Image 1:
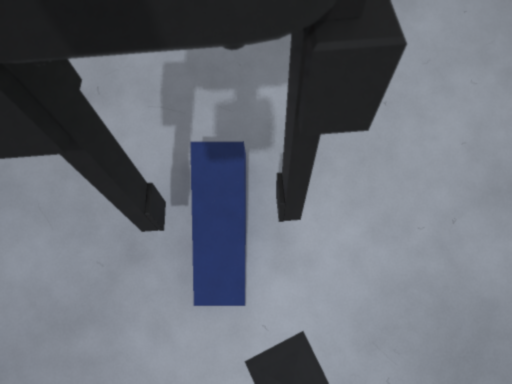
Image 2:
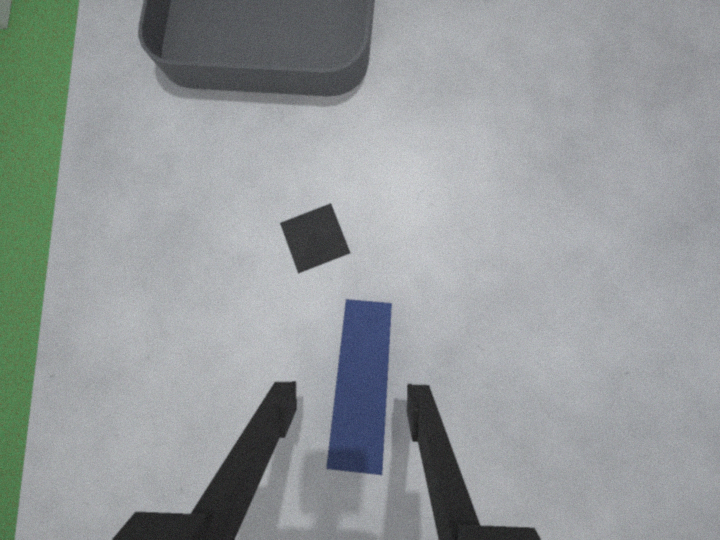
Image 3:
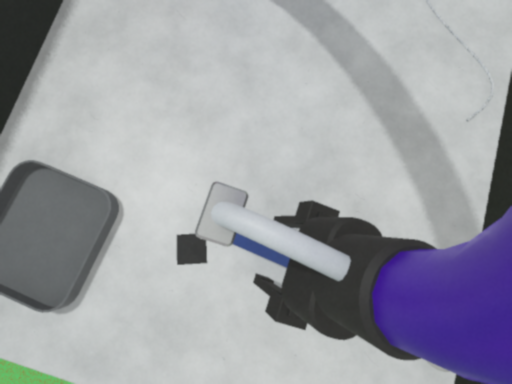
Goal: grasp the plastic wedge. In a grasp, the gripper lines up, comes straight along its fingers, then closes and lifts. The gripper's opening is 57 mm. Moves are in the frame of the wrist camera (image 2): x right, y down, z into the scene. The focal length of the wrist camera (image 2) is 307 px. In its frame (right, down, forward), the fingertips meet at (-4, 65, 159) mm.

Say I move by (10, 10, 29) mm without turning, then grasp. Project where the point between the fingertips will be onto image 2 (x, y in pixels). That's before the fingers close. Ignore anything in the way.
(368, 392)

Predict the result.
It's held firmly, and lifts cleanly.
